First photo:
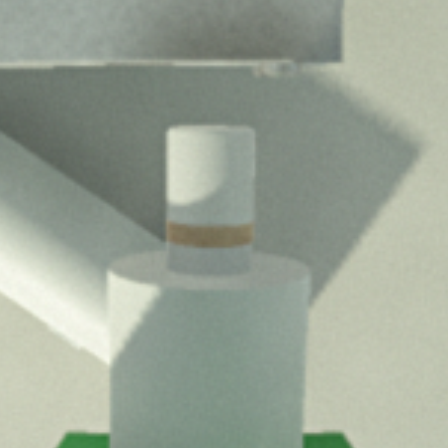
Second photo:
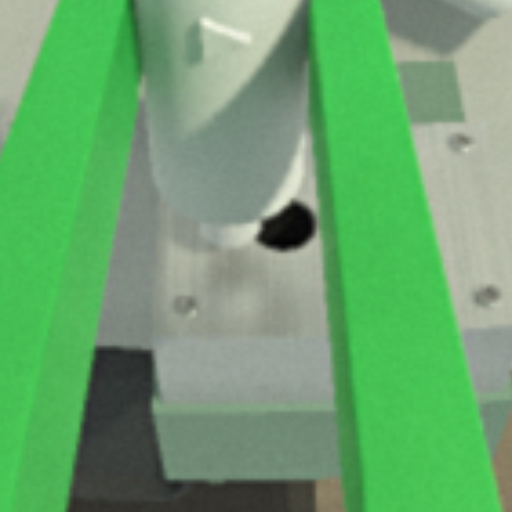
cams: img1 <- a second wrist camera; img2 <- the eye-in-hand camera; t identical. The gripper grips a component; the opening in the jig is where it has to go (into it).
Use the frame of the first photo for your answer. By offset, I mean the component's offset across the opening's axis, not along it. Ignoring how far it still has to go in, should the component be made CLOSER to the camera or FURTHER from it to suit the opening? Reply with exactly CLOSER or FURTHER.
FURTHER
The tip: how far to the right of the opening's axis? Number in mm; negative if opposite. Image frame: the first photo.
8.5
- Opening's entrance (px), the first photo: [137, 63]
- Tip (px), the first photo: [211, 127]
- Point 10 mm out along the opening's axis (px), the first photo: [137, 150]
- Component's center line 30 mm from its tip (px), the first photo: [207, 388]
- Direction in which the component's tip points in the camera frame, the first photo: [0.02, -0.99, -0.16]
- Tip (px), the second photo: [229, 225]
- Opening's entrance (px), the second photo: [283, 224]
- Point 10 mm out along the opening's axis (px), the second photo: [283, 189]
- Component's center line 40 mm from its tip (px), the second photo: [224, 57]
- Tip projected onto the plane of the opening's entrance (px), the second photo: [231, 249]
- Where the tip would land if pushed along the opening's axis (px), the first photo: [212, 63]
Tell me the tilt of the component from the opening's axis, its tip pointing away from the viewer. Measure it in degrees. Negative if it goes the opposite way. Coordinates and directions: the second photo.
0
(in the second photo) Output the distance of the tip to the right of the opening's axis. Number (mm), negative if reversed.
-8.8
